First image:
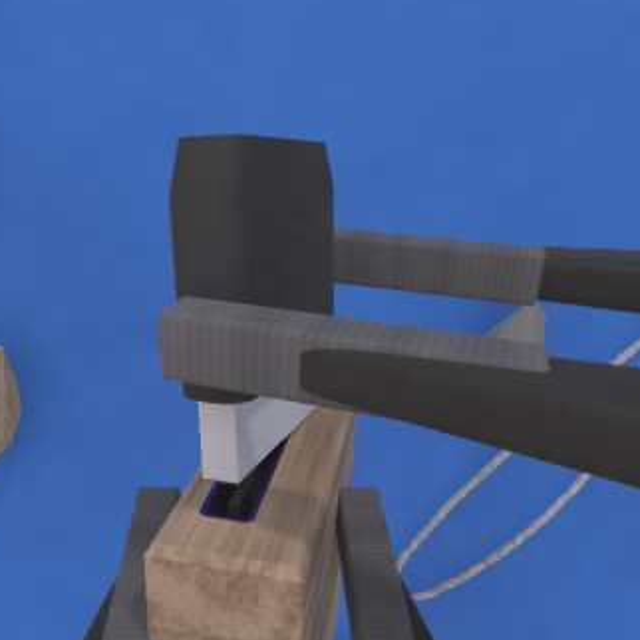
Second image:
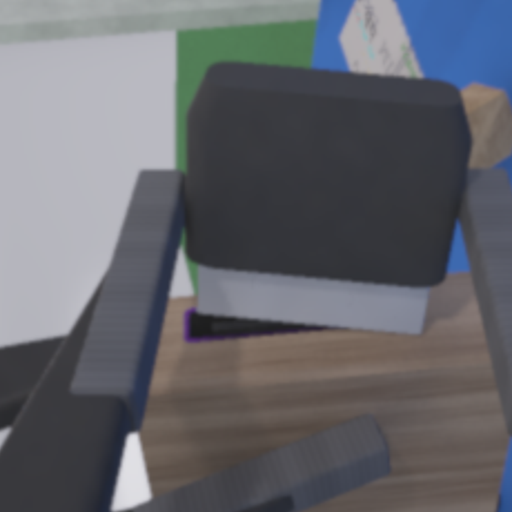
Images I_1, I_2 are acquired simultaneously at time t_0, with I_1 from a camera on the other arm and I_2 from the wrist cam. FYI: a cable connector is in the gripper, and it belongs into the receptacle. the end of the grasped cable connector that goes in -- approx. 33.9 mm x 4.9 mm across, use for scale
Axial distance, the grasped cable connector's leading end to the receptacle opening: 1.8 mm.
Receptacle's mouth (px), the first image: (258, 449)
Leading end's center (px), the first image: (271, 434)
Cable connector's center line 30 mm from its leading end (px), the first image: (264, 219)
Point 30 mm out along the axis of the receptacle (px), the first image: (264, 238)
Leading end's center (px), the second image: (309, 313)
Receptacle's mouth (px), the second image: (298, 315)
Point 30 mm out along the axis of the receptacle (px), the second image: (294, 162)
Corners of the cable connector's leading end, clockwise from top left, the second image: (202, 292), (418, 312), (421, 335), (197, 314)
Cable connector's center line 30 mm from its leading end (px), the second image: (326, 145)
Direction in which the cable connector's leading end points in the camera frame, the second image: [-0.07, 0.89, 0.44]
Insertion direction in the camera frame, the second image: [0.03, 0.85, 0.53]
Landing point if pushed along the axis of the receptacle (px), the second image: (309, 321)
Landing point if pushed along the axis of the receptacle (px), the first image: (270, 446)
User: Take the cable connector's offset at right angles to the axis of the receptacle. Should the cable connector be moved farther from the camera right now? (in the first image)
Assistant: No
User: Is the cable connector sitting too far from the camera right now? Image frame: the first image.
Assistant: Yes
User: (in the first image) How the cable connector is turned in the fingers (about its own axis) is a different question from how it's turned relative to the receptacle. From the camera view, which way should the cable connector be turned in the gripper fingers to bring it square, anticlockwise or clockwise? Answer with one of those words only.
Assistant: anticlockwise
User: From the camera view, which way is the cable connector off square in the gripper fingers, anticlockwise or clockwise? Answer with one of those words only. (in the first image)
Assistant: clockwise
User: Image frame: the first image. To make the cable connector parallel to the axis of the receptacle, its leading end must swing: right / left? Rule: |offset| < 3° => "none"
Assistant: Left
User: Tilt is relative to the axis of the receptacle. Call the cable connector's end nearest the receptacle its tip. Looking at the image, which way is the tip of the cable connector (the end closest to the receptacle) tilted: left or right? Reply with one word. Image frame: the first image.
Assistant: right
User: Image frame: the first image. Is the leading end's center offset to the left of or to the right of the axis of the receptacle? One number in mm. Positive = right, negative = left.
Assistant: 1.7
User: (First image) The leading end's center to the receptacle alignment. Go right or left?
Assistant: Left
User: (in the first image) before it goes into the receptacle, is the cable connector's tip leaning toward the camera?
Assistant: yes
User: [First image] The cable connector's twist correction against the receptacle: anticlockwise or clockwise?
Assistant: The twist correction is anticlockwise.
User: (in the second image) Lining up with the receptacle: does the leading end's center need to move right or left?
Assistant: Left
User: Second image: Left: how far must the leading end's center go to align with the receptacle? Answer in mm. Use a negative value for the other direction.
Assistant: 1.6
